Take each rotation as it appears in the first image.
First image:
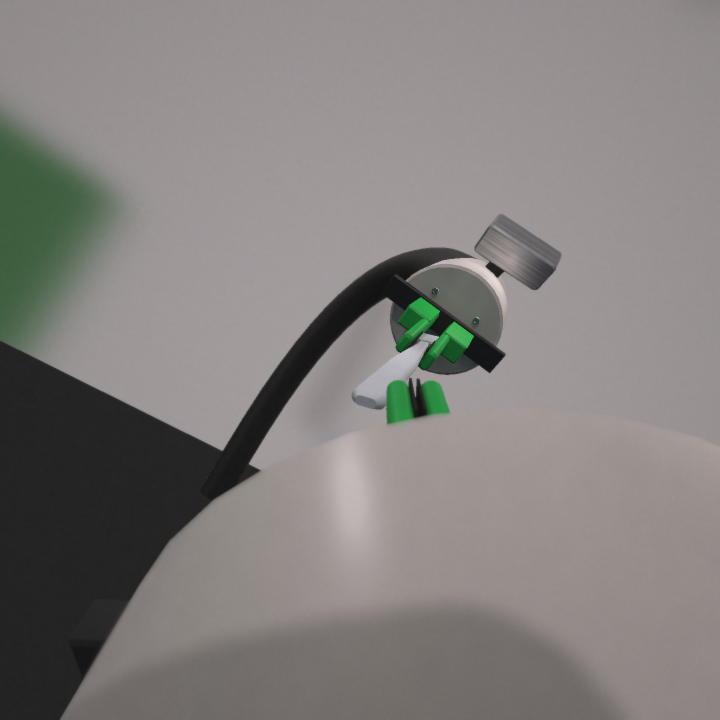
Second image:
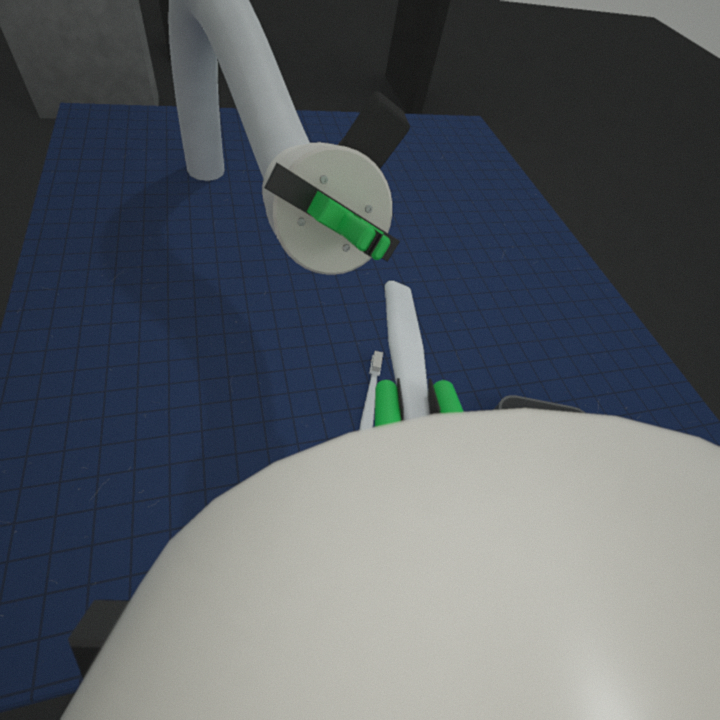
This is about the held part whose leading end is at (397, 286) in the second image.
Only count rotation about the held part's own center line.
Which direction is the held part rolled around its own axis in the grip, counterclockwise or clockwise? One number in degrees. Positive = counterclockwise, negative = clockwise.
23
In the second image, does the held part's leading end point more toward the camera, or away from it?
Away
